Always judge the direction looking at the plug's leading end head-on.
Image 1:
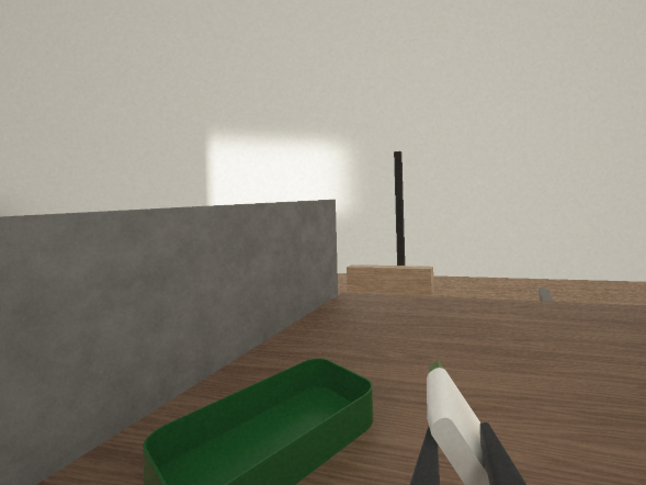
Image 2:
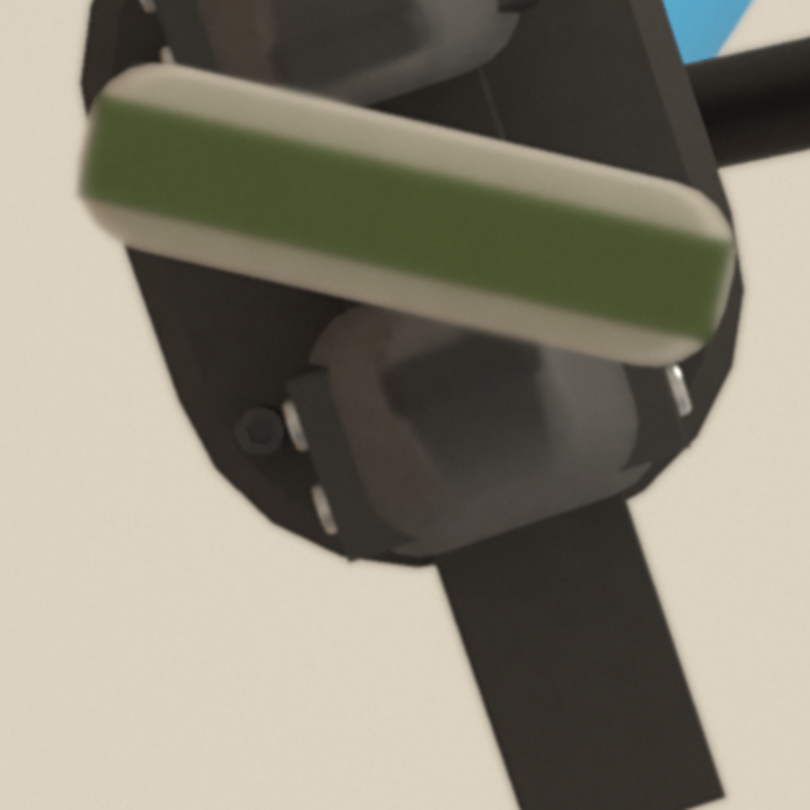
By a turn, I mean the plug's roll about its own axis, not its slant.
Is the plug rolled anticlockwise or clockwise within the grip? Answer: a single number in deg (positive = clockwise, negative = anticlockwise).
32
